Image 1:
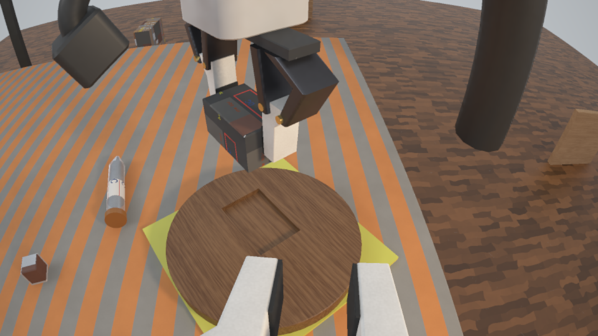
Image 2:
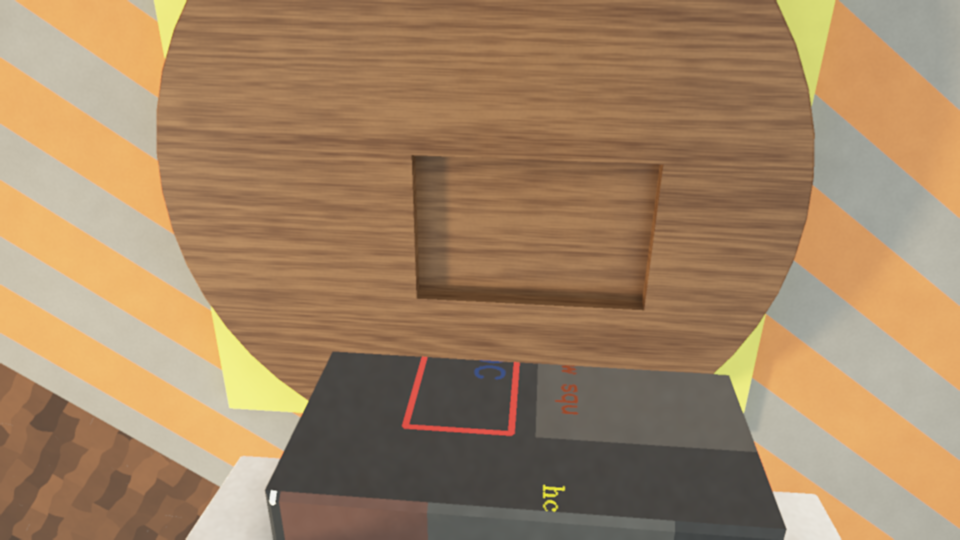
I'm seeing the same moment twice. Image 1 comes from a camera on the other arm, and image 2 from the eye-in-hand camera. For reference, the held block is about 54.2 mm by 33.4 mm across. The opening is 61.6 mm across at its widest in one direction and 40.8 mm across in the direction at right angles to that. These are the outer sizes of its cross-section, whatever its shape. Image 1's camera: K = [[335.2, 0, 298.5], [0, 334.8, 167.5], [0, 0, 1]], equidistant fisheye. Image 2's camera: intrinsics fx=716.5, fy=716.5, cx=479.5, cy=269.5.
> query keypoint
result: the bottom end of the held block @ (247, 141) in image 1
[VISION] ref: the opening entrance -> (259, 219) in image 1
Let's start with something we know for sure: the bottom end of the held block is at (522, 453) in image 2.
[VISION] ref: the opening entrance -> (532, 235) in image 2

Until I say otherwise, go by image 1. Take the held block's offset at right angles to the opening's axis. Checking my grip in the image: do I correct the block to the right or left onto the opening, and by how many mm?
Right, 3 mm
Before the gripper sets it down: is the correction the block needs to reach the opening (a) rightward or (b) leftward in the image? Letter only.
a
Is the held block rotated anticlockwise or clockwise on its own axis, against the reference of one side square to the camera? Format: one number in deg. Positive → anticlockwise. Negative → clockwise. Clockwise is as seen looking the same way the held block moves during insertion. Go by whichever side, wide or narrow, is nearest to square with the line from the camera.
+29
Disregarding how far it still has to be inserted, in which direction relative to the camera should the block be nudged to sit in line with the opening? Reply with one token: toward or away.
away
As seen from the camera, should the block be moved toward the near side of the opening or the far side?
far
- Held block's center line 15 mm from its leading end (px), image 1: (245, 123)
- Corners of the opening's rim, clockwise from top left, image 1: (221, 208), (258, 188), (300, 230), (260, 255)
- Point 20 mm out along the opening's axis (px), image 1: (257, 204)
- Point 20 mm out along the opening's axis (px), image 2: (530, 270)
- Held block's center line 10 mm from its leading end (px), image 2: (519, 503)
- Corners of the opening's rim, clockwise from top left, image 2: (411, 155), (663, 164), (644, 310), (416, 298)
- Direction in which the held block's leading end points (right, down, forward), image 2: [0.09, -0.45, 0.89]
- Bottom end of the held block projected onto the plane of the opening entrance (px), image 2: (533, 223)
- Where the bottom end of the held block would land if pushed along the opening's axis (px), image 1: (256, 220)
